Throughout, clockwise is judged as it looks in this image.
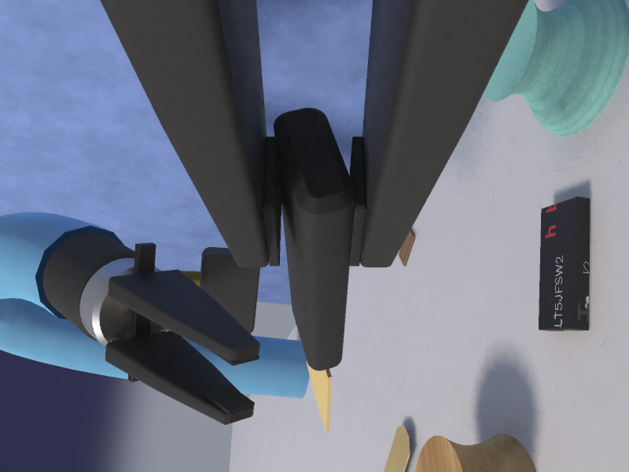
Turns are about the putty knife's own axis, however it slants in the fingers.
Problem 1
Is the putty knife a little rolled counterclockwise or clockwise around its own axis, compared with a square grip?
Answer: Counterclockwise
